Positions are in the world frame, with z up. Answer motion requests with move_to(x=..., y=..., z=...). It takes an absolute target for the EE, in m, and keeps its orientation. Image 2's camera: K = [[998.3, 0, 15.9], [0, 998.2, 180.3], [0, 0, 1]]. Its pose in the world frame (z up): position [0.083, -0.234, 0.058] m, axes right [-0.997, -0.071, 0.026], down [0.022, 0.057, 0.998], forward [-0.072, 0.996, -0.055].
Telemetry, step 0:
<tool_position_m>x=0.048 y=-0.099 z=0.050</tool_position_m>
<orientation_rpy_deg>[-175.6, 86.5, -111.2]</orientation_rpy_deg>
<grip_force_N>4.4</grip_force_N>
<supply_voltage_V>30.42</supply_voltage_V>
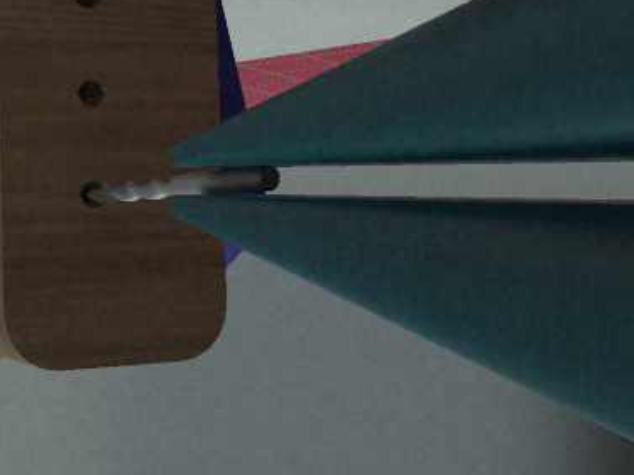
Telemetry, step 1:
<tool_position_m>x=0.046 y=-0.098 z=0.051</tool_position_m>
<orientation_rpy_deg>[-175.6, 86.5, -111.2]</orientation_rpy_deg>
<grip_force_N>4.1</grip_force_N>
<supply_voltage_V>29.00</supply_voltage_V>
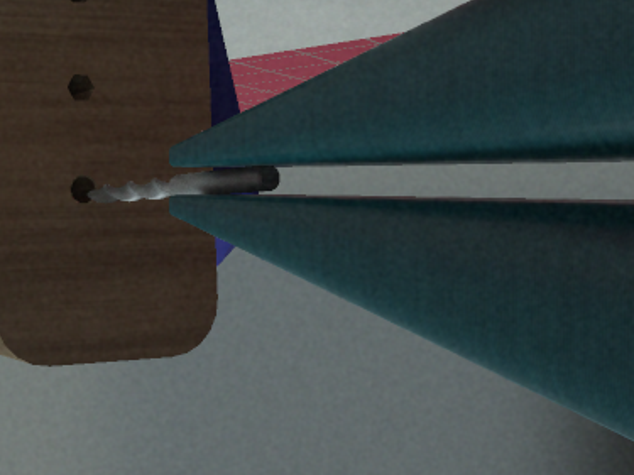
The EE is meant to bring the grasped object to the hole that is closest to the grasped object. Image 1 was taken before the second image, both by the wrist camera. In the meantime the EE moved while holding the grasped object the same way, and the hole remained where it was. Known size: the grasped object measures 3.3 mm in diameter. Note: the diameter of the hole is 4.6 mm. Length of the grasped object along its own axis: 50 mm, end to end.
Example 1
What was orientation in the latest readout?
[-175.6, 86.5, -111.2]

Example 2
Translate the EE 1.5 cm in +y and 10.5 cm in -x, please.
move_to(x=-0.059, y=-0.083, z=0.051)
